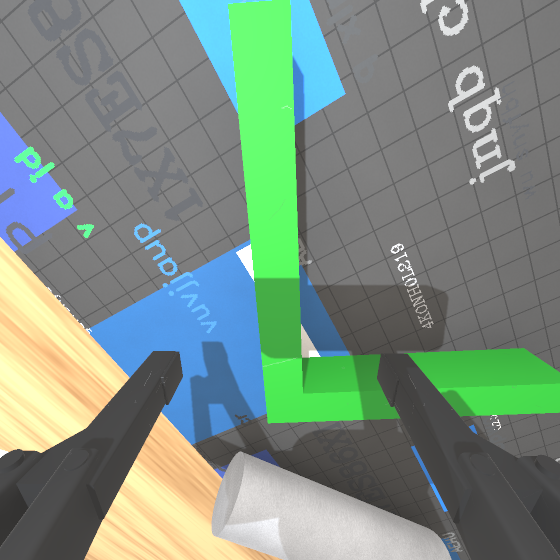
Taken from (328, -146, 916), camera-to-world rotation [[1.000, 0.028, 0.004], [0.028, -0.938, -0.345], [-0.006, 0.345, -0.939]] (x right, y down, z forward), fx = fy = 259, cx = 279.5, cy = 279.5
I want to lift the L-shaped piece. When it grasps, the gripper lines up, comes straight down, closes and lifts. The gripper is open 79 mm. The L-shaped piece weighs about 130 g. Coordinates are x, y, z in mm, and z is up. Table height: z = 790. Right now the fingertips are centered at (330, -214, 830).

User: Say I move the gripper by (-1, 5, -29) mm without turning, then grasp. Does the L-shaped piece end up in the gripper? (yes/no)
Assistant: yes

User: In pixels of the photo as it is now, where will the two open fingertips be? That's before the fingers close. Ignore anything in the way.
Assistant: (200, 318) and (357, 319)

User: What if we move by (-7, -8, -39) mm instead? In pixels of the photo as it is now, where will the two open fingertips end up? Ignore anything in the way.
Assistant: (195, 330) and (338, 331)

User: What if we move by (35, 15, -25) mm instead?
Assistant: (271, 305) and (439, 307)

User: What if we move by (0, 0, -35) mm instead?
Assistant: (205, 320) and (355, 322)

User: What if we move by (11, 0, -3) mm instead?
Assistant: (210, 360) and (402, 362)
